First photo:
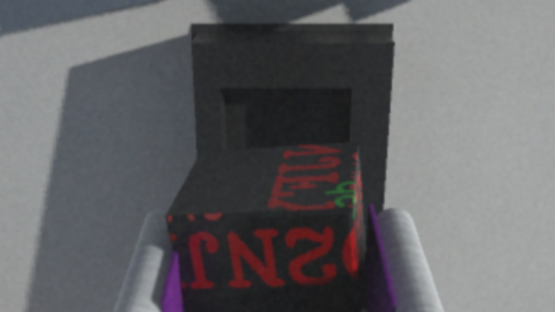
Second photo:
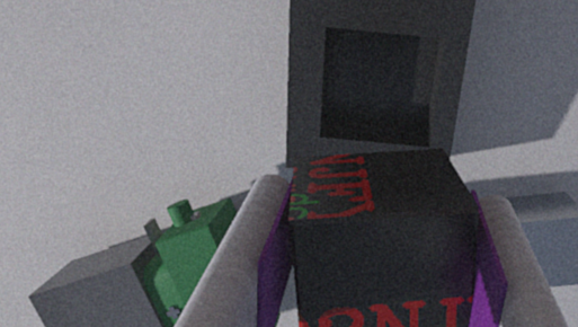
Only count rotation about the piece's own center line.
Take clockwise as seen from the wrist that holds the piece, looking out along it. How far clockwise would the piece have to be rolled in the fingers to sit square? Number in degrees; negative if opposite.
7

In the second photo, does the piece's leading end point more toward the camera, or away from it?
Away

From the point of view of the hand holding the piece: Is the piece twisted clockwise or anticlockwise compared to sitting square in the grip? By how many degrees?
Anticlockwise, 7°
